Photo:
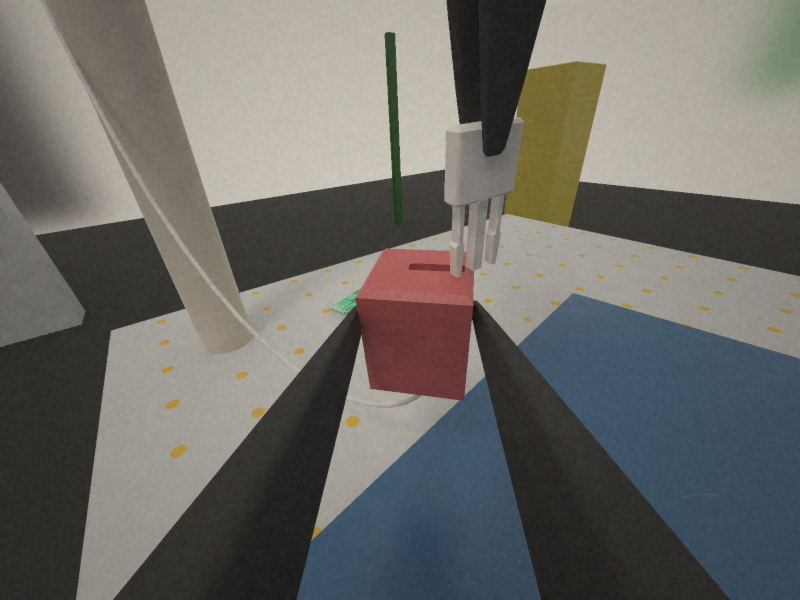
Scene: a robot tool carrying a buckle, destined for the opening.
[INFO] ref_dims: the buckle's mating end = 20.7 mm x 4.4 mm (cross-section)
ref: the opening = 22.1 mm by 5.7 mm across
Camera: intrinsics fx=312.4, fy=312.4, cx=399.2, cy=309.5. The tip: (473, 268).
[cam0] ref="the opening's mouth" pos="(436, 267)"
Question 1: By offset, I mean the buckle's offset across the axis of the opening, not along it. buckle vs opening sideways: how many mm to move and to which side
14.1 mm, left

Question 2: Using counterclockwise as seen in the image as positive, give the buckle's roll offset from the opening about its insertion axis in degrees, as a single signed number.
40.2

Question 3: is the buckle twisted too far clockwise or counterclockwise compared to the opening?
counterclockwise

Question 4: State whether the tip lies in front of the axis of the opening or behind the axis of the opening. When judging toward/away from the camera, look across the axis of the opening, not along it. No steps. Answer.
In front

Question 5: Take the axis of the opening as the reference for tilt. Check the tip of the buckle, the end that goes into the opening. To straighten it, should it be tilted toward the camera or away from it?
Toward the camera

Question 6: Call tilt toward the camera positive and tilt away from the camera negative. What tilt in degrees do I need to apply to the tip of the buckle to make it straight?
+2.2°
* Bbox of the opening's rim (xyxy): [407, 263, 465, 272]
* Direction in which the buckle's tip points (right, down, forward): [0.07, 0.79, 0.60]
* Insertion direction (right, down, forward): [0.06, 0.82, 0.57]
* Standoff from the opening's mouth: 1.1 mm
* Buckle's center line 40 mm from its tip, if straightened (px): (483, 152)
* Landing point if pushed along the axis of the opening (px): (472, 270)
